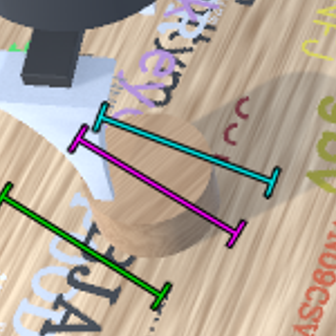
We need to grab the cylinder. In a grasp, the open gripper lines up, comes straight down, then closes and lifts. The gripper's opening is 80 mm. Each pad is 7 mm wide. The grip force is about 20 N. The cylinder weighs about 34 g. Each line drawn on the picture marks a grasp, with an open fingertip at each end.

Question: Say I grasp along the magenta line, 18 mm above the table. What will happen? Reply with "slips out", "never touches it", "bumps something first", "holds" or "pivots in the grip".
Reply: holds
